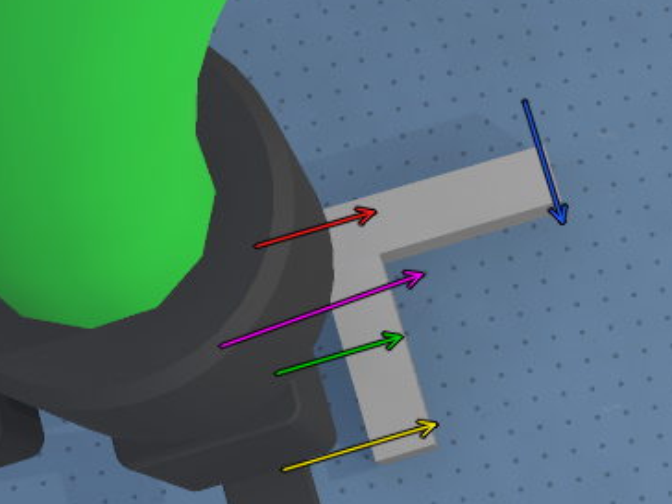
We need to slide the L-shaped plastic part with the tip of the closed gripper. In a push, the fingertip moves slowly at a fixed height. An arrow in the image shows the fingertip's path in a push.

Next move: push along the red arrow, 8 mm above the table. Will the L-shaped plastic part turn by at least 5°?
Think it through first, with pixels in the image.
The push goes from (256, 246) to (373, 212).
In the image, it goes mostly right.
The center of mass is at (410, 278).
The push's line passes above the center of mass.
Pushing right, above the center of mass, turns it clockwise.
Answer: Yes.
